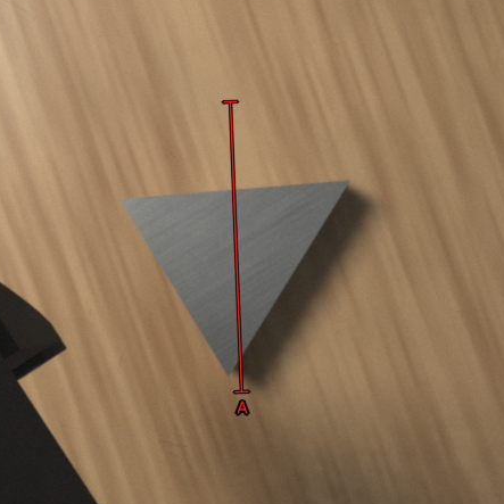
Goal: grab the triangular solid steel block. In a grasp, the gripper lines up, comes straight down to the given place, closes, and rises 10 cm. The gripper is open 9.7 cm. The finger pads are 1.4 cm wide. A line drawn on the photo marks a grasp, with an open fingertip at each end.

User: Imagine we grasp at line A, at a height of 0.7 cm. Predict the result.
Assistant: It's held firmly, and lifts cleanly.
